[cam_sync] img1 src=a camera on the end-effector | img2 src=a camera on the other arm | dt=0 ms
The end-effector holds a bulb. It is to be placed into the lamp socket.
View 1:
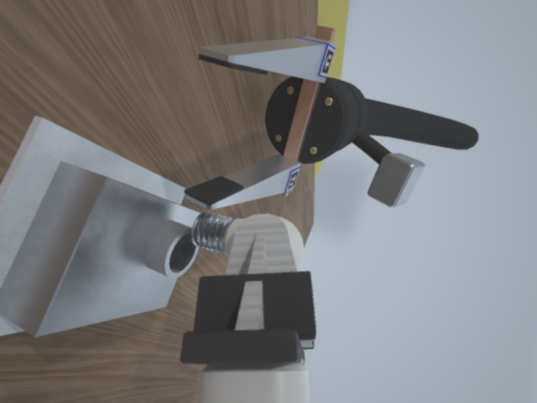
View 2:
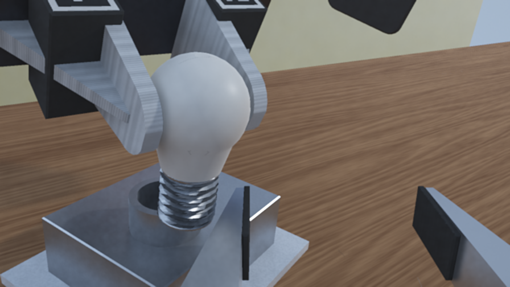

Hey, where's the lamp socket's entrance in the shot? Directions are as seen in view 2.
(166, 194)
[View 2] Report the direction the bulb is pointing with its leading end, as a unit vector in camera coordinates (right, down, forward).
[-0.16, 0.87, 0.46]
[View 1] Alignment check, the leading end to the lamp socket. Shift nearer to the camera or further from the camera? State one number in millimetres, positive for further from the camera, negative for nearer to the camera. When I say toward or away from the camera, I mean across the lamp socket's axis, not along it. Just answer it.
-3.6
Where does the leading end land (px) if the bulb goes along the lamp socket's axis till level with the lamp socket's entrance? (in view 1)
(199, 227)
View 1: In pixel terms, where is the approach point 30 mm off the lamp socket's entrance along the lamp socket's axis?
(243, 278)
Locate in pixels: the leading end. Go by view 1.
(200, 228)
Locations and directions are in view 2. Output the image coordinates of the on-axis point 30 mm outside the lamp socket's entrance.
(167, 106)
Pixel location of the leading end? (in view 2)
(186, 214)
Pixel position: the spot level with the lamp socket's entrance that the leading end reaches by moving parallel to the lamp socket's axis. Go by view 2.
(185, 216)
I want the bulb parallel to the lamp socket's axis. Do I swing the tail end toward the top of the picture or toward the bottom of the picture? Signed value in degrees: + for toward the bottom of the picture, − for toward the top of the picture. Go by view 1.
+4
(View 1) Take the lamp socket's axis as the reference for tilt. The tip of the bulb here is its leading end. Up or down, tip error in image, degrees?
Down 4°
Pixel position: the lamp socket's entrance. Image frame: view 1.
(183, 253)
